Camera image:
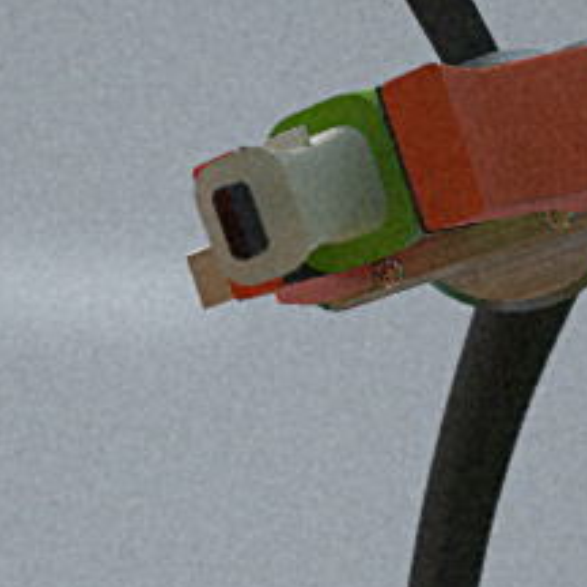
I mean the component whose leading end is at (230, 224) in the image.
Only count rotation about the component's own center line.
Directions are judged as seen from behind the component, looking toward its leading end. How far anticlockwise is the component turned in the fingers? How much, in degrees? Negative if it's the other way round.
1
